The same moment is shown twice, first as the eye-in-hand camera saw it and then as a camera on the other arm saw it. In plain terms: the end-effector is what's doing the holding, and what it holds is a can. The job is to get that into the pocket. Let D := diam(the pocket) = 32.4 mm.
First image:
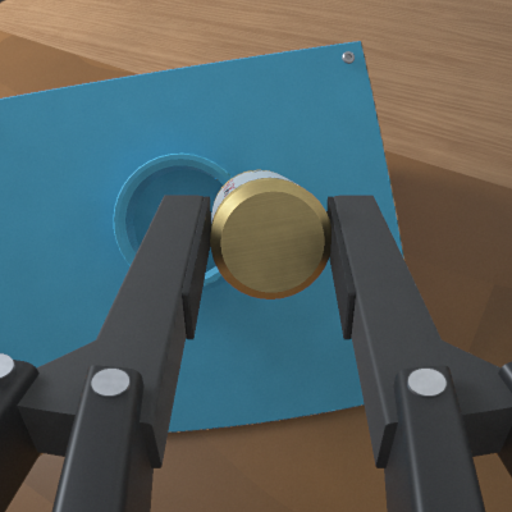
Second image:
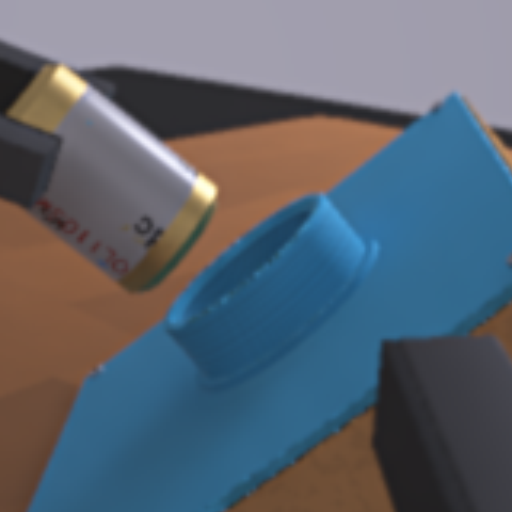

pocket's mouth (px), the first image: (179, 221)
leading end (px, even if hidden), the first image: (258, 214)
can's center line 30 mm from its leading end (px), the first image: (269, 235)
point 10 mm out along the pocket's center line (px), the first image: (173, 220)
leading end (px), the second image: (180, 246)
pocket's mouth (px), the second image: (241, 259)
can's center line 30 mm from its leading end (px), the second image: (44, 138)
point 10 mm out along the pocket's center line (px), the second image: (207, 219)
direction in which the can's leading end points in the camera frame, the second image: [0.78, 0.62, 0.05]
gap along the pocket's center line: 12.7 mm
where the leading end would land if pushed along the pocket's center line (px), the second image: (227, 301)
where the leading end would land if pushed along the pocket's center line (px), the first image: (258, 216)
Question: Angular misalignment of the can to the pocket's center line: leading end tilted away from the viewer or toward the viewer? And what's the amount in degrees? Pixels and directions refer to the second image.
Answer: away, 1°
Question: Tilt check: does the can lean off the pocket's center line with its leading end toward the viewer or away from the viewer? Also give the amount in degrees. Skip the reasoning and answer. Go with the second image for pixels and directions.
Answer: away, 1°
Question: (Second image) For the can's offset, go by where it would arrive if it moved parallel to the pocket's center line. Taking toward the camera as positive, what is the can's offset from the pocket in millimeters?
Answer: 21.4 mm
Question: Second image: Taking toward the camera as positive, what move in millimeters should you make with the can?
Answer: -21.4 mm
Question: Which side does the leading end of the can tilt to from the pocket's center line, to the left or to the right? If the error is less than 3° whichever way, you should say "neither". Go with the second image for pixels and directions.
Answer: right
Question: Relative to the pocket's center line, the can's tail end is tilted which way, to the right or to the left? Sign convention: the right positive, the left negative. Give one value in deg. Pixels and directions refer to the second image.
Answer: -11
